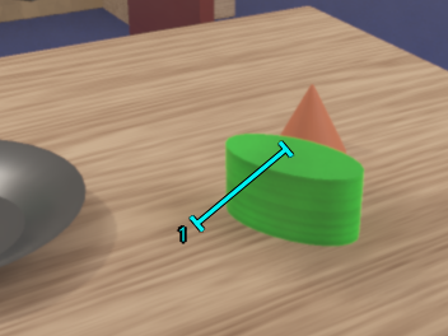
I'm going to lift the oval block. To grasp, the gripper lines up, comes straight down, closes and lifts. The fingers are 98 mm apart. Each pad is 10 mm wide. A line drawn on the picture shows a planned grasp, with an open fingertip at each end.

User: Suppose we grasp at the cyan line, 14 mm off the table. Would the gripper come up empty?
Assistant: No.
